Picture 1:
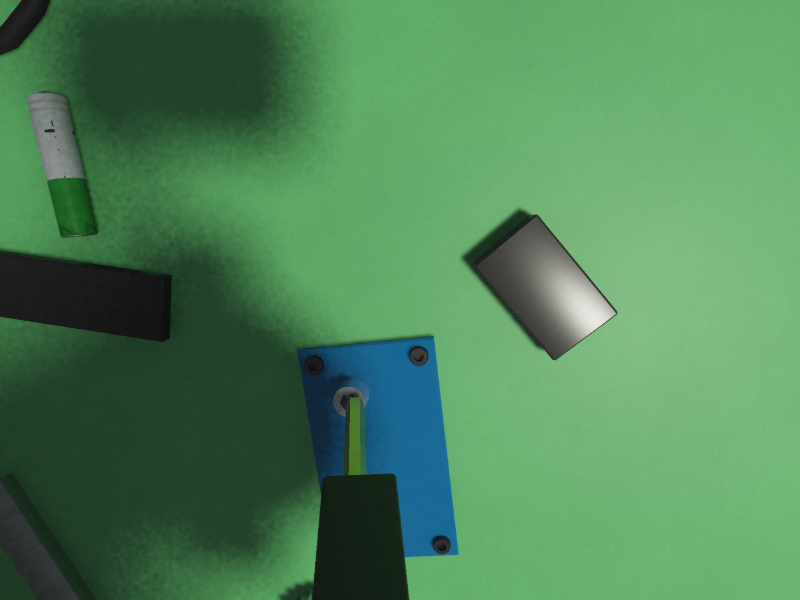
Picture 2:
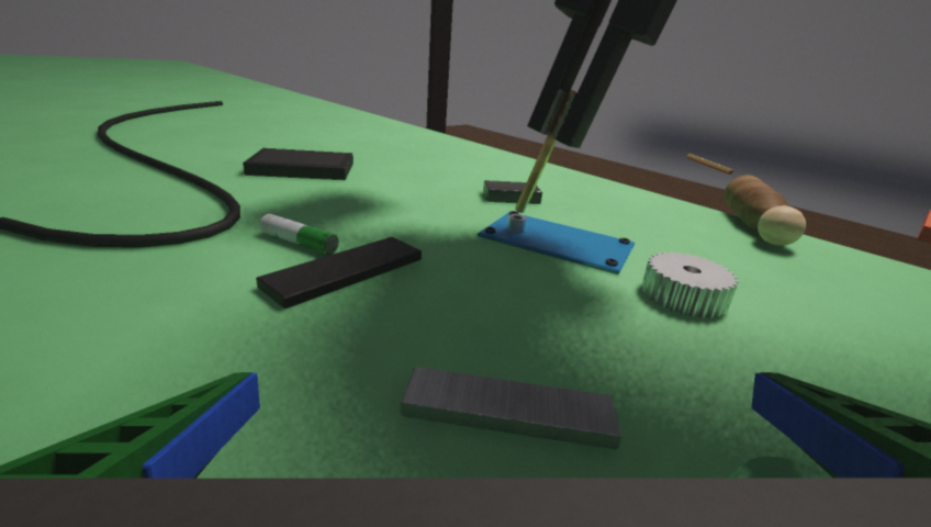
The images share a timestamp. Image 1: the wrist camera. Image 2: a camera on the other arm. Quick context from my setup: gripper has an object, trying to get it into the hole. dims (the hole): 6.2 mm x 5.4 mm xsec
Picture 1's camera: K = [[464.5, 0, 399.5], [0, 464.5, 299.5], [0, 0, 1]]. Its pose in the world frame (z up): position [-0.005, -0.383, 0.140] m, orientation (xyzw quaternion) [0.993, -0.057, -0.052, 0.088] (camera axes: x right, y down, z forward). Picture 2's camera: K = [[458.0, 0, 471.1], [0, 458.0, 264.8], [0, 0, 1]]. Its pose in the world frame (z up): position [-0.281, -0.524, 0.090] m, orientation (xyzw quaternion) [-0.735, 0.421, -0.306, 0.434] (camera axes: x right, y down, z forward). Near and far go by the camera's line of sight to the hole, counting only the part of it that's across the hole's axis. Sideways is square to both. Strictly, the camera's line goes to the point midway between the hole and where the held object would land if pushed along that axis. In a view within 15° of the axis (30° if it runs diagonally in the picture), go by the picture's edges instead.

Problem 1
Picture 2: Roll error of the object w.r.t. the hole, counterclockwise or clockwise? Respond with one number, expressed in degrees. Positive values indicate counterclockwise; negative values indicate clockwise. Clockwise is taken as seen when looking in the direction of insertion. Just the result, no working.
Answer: -8
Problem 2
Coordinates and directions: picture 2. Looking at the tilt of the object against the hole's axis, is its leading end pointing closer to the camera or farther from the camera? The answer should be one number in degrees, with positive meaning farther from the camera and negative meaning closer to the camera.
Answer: -4
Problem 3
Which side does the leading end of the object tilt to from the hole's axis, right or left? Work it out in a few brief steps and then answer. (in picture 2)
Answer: Leading end at (519, 211)
50 mm back along its center line: (556, 128)
If it were straight, that would be at (531, 122)
The difference has a component of 25.8 px right
At about 1.87 px/mm, that's 25.8 / 1.87 = 13.8 mm
Its back end leans asin(13.8 / 50) = 16° that way, so its leading end points left
Answer: left
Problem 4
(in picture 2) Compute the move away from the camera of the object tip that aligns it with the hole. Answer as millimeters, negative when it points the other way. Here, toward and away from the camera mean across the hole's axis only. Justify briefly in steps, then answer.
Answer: Picture 2: leading end at (519, 211), hole at (517, 217)
Picture 1: leading end at (355, 403), hole at (349, 402)
Let g be the gap along the axis, d the offset away from picture 2's camera, and s the offset to the right in picture 2
s ≈ 0.4 mm
In picture 2 it looks 3.4 mm out along the axis: 0.94 g + 0.33 d = 3.4
In picture 1 it looks -0.5 mm out along the axis: 0.43 g - 0.72 d + 0.54 s = -0.5
Solving: g = 2.7 mm, d = 2.6 mm
Answer: -2.6
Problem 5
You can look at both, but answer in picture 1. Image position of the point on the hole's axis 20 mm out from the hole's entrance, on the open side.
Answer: (334, 430)
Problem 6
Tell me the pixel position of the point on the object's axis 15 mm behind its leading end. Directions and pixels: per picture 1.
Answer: (355, 434)
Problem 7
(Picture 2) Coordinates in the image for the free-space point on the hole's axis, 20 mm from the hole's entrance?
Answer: (522, 183)
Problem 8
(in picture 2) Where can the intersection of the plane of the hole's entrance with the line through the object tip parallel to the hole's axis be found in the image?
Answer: (518, 215)
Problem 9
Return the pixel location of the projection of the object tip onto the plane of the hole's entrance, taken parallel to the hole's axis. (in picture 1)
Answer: (356, 400)
